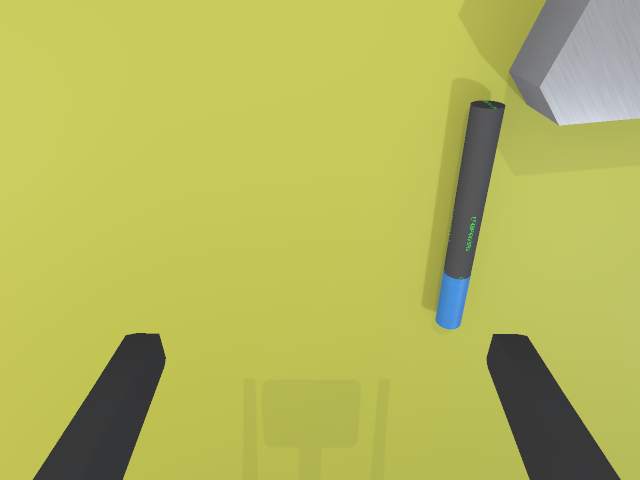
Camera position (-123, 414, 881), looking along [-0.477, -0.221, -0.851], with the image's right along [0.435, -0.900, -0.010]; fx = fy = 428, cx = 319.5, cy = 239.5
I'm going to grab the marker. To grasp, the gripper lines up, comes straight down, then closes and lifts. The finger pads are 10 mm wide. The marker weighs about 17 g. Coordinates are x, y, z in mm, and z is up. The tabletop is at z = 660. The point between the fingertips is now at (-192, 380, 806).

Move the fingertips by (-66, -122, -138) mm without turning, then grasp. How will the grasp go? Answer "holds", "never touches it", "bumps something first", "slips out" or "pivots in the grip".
holds
